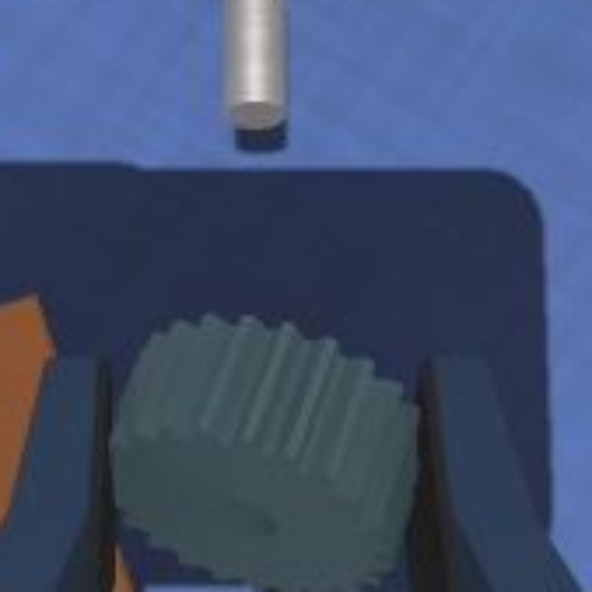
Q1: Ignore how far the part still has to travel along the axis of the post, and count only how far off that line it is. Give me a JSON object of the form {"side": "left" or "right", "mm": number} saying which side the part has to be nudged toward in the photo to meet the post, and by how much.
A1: {"side": "left", "mm": 2}
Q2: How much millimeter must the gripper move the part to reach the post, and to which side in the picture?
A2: 2 mm to the left
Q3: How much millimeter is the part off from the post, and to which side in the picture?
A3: 2 mm to the right
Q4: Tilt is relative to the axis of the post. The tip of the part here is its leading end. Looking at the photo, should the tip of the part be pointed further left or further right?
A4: It should be pointed further left.
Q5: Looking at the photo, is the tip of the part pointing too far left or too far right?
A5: It's pointing too far right.
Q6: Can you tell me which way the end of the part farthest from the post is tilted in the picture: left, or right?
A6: Left
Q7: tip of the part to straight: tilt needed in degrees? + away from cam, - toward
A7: -16°
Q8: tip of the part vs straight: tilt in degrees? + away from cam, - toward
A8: +16°
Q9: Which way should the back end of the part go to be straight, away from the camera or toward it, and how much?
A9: Away from the camera, 16 degrees.
